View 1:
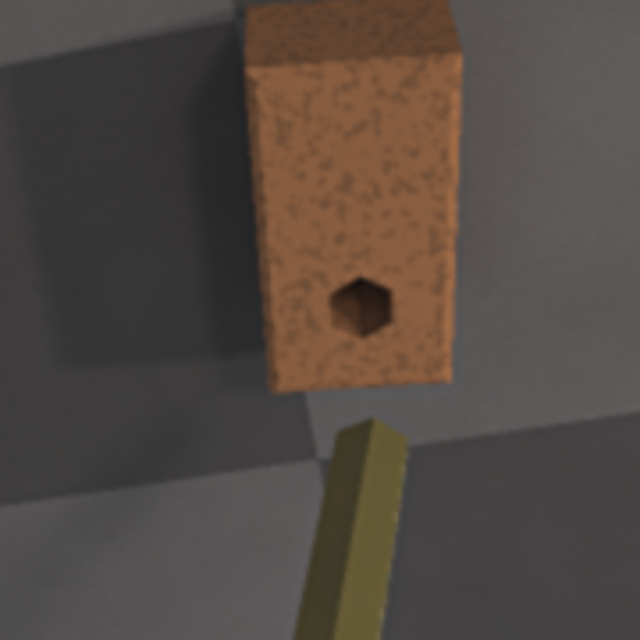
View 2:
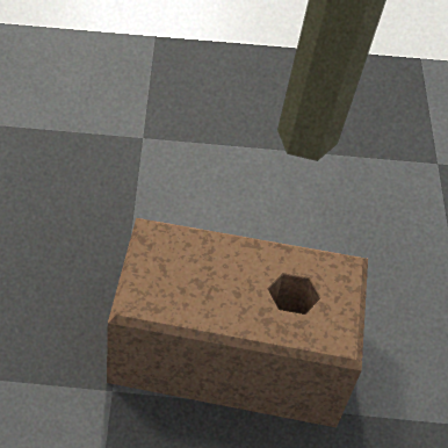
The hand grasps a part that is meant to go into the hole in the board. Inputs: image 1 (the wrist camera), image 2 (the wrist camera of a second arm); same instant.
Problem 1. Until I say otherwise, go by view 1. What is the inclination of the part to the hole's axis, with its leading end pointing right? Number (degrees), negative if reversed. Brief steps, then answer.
Leading end at (371, 451)
20 mm back along its center line: (344, 599)
If it were straight, that would be at (384, 598)
The difference has a component of 40.1 px left
At about 12.46 px/mm, that's 40.1 / 12.46 = 3.2 mm
Its tail end leans asin(3.2 / 20) = 9° that way, so its leading end points right
=> 9
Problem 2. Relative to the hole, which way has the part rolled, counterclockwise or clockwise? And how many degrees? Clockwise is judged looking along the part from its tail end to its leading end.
clockwise, 5°
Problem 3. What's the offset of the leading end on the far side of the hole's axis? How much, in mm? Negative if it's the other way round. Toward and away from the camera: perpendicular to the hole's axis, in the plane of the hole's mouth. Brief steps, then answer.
View 1: leading end at (371, 451), hole at (360, 308)
View 2: leading end at (307, 136), hole at (294, 293)
Let g be the gap along the axis, d the offset away from view 1's camera, and s the offset to the right in view 1
s ≈ -0.3 mm
In view 1 it looks 12.5 mm out along the axis: 0.5 g + 0.86 d = 12.5
In view 2 it looks -3.8 mm across the axis (right is positive): 0.98 d - 0.19 s = -3.8
Solving: g = 31.8 mm, d = -3.9 mm
=> -3.9
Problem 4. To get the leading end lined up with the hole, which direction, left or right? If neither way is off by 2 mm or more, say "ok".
ok
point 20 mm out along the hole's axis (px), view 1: (370, 413)
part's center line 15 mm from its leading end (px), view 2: (332, 51)
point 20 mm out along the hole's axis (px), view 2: (320, 203)
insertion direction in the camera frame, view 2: [-0.03, 0.61, 0.79]
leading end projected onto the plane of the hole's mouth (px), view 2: (268, 291)
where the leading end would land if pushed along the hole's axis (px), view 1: (355, 276)
